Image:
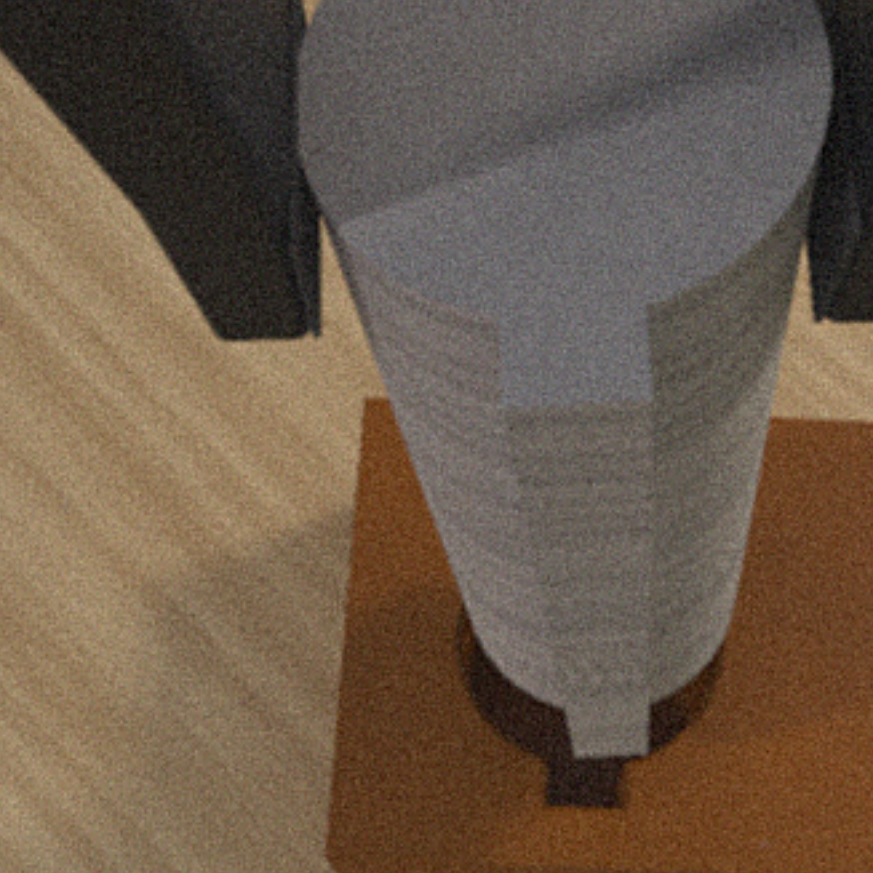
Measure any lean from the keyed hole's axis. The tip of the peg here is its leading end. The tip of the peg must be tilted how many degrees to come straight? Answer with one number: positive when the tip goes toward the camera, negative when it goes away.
+2°
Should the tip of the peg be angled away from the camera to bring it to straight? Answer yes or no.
no
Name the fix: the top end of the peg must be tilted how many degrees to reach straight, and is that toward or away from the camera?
2 degrees away from the camera
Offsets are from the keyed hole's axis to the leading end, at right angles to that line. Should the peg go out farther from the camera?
No
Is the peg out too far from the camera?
Yes
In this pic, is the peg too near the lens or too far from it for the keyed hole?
Too far
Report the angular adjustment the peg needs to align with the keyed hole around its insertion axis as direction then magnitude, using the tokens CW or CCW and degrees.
CW 5
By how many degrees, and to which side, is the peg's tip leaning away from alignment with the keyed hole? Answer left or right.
5 degrees, right
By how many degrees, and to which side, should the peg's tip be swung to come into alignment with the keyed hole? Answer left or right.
5 degrees, left
